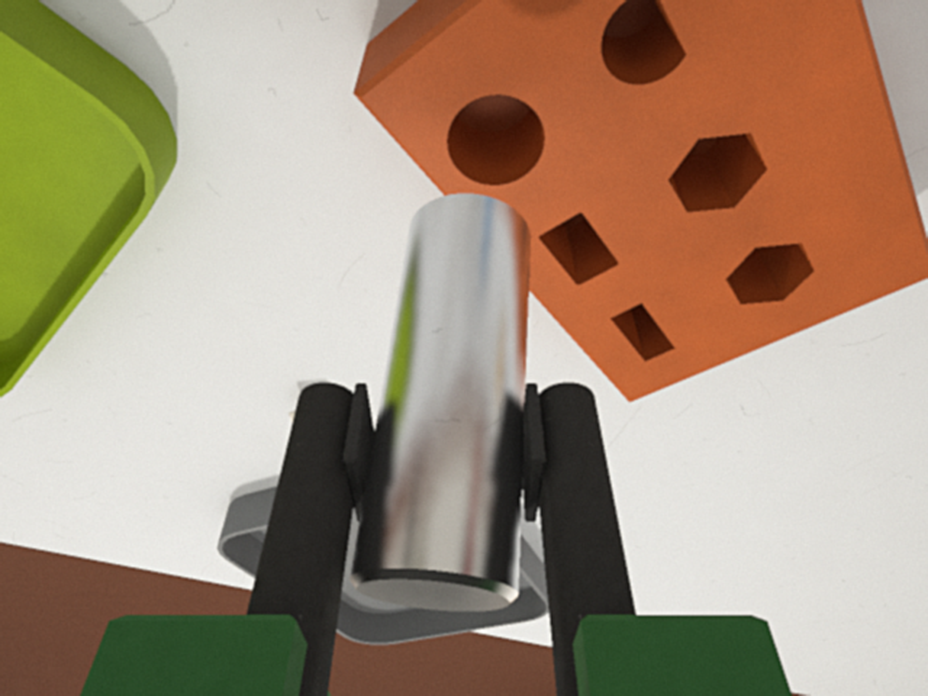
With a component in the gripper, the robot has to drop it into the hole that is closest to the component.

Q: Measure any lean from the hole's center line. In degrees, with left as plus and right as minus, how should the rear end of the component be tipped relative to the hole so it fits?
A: -5°
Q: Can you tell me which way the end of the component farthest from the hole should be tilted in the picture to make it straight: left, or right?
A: Right
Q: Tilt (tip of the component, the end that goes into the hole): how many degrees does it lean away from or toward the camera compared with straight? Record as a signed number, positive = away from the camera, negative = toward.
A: -12°
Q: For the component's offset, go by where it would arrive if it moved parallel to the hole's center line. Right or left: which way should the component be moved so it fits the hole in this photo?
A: right
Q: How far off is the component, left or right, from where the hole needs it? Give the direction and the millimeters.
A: 6.3 mm left
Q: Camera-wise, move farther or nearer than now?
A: Farther
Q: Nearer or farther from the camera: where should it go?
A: farther
